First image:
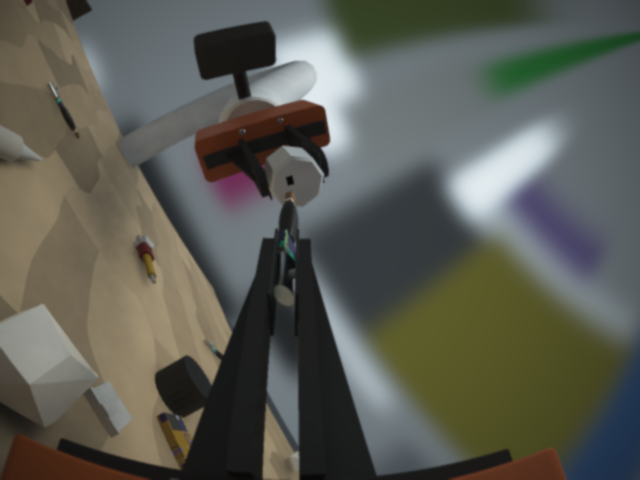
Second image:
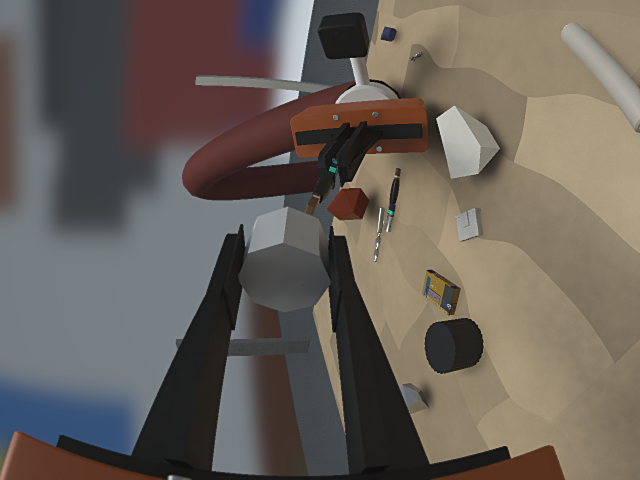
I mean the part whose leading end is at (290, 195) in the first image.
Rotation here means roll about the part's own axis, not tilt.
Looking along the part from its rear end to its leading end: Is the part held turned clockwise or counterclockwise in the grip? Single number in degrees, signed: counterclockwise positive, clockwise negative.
23

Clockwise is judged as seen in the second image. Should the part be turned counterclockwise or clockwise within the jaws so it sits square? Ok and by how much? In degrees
23° counterclockwise

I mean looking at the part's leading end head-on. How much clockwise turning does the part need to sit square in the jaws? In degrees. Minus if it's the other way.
-23
